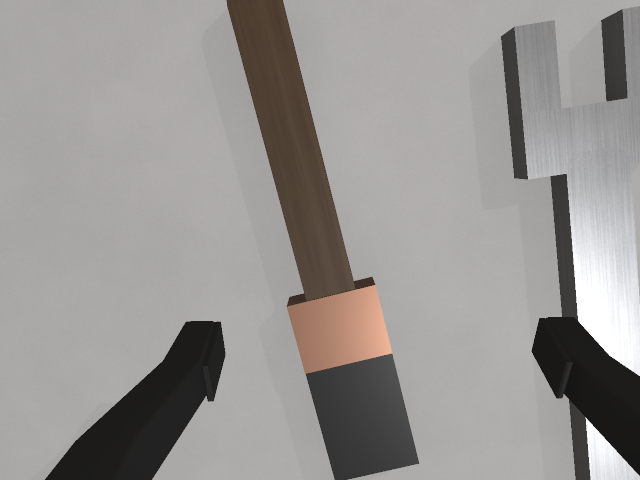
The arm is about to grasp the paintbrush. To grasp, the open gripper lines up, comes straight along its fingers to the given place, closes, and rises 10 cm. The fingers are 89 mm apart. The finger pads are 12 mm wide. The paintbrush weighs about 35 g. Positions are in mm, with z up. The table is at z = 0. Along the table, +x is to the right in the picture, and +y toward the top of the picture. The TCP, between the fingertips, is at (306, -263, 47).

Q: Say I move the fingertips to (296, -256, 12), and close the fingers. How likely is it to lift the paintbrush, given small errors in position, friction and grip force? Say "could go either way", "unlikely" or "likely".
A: could go either way
